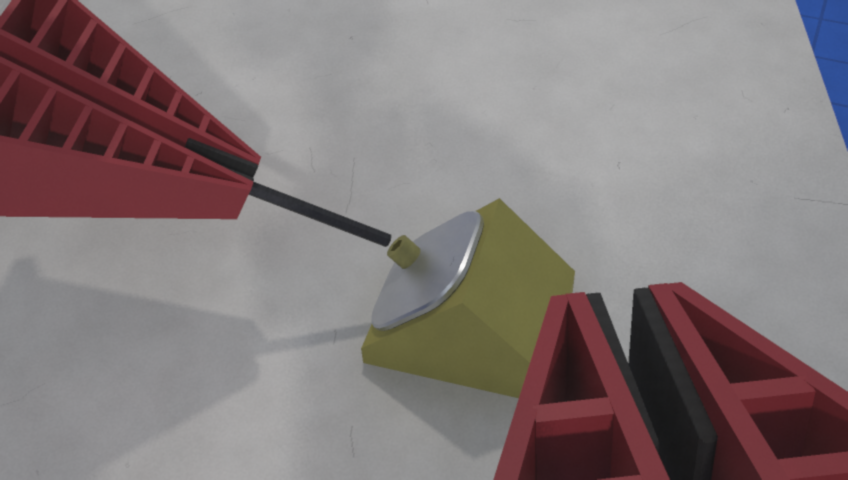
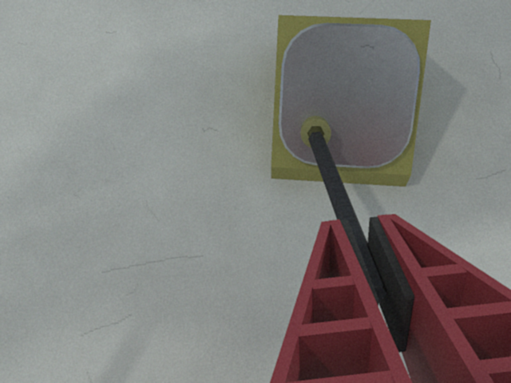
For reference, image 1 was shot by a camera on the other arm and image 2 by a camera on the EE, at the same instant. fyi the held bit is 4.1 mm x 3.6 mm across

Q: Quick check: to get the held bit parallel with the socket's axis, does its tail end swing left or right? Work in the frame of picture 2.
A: left
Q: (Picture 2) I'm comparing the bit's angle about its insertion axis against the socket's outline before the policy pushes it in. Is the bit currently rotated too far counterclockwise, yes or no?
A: Yes.
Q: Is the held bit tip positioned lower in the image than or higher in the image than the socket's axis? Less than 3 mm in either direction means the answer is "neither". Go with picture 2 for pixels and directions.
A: neither
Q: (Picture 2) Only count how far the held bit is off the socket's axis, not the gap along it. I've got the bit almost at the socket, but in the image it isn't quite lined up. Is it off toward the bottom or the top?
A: bottom
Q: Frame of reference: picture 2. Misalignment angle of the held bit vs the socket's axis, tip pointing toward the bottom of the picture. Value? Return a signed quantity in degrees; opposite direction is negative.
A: -18
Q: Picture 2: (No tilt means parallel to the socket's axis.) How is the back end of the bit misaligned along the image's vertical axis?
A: Tilted down
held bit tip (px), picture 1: (389, 241)
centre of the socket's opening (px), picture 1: (396, 245)
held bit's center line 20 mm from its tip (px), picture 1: (324, 216)
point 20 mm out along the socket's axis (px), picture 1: (345, 200)
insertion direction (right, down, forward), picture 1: [0.69, 0.63, 0.36]
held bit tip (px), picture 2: (315, 137)
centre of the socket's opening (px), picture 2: (315, 133)
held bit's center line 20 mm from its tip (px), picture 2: (332, 179)
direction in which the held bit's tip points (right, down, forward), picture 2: [-0.08, -0.56, 0.82]
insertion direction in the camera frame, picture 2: [0.09, -0.27, 0.96]
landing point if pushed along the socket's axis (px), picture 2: (315, 136)
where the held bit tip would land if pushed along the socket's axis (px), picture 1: (395, 246)
